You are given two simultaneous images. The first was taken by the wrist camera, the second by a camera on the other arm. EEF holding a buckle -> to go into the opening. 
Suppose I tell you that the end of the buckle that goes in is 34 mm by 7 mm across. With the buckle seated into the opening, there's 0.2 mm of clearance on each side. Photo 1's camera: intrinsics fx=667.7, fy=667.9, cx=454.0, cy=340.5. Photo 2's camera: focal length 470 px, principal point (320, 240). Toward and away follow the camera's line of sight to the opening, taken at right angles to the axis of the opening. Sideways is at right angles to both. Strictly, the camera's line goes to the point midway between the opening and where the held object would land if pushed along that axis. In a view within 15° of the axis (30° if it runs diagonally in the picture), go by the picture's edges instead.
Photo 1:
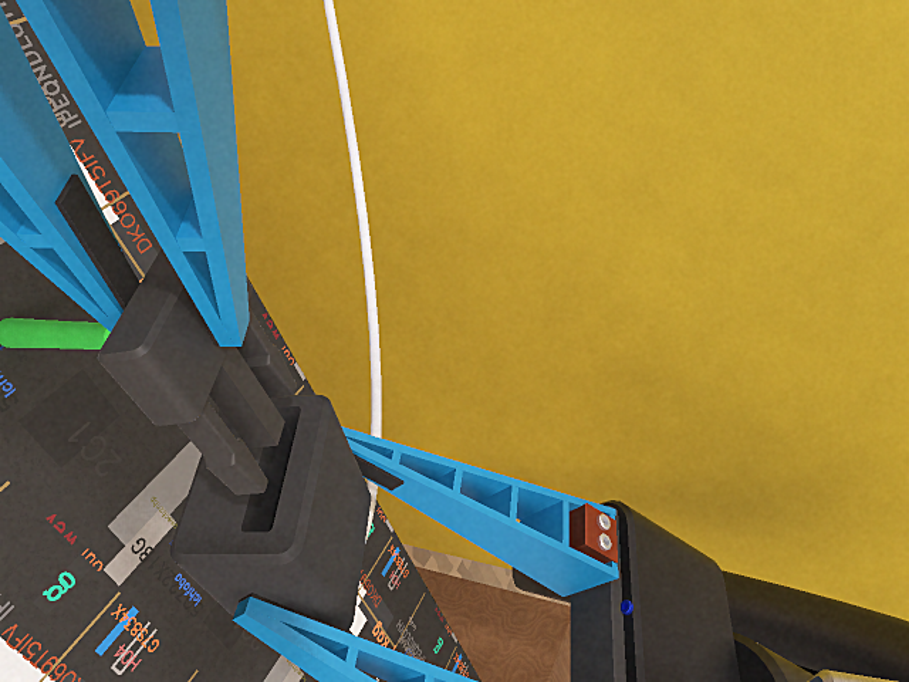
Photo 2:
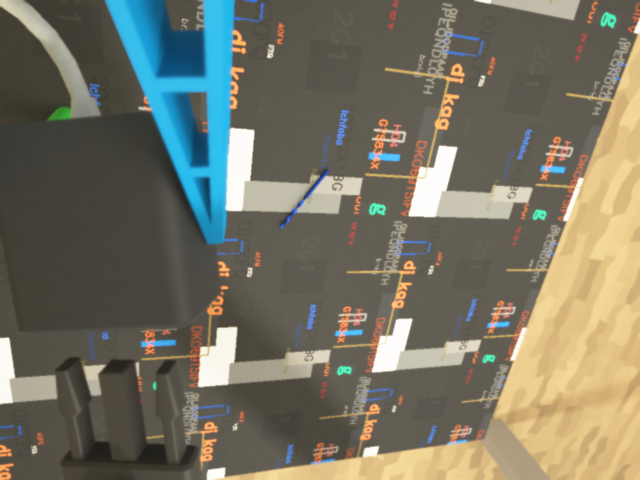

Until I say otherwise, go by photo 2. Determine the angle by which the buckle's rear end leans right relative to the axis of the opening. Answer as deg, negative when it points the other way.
0
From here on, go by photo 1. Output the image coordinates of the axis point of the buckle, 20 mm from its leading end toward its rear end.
(227, 378)
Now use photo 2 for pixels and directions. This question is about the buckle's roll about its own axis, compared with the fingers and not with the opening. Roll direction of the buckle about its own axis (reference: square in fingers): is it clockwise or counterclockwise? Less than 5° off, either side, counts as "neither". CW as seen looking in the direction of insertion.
neither
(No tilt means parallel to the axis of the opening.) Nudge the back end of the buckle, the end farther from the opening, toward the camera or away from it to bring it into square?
Toward the camera
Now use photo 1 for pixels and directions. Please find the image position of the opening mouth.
(272, 465)
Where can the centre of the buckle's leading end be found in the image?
(268, 436)
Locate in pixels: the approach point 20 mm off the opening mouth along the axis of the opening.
(244, 418)
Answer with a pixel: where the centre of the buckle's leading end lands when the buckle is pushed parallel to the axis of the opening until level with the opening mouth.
(283, 462)
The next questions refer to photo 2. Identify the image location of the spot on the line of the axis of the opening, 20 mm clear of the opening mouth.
(128, 390)
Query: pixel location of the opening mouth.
(117, 320)
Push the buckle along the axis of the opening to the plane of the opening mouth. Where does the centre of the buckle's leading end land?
(110, 323)
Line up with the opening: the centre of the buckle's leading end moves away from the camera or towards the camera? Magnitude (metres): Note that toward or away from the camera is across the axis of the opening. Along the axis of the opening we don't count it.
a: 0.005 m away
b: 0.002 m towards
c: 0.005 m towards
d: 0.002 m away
d
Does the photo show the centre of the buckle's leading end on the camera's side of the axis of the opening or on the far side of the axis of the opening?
Camera's side
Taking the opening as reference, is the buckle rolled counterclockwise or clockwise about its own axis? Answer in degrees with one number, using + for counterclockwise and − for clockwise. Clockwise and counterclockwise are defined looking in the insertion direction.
0
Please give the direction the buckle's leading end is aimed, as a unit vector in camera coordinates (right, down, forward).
[-0.01, -0.96, -0.29]
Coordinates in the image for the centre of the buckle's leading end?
(116, 365)
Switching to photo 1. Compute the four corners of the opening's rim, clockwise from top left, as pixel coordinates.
(274, 407), (301, 406), (271, 532), (239, 532)
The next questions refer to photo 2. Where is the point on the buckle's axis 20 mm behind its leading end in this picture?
(126, 428)
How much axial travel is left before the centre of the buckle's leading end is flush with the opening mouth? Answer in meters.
0.012 m
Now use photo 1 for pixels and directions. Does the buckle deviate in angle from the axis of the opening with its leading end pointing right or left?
Right
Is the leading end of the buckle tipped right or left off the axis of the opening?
Right
